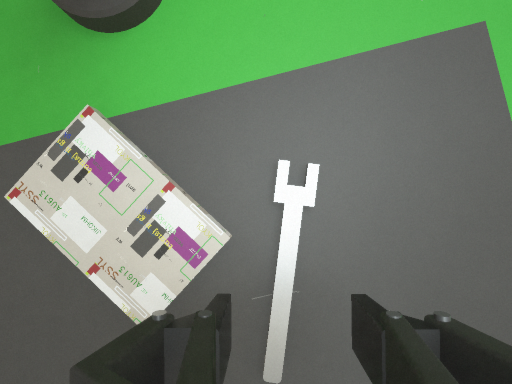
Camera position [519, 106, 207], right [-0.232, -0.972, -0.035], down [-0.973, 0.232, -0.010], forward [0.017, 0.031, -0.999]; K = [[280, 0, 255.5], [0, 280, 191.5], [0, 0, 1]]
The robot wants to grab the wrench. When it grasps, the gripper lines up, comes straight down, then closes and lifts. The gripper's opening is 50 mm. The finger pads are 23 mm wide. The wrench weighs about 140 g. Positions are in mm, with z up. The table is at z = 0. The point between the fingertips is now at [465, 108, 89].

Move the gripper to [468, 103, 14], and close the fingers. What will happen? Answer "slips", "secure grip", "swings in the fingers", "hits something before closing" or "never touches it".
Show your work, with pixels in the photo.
Open fingertips: [250, 264] and [324, 264]
Their height above the table: 14 mm
Way in: clear.
Between the pads: nothing. They close 7 mm short of it.
Answer: never touches it
